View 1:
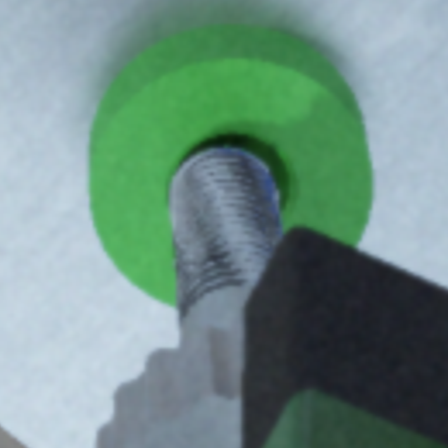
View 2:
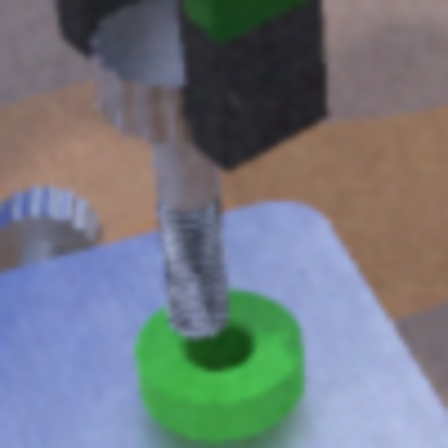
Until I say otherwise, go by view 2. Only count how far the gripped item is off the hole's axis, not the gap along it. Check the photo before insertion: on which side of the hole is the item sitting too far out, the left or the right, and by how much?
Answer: The left, 2.2 mm

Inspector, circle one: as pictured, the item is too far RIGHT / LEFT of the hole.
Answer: Left

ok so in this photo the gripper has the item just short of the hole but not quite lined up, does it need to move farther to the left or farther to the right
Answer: farther to the right
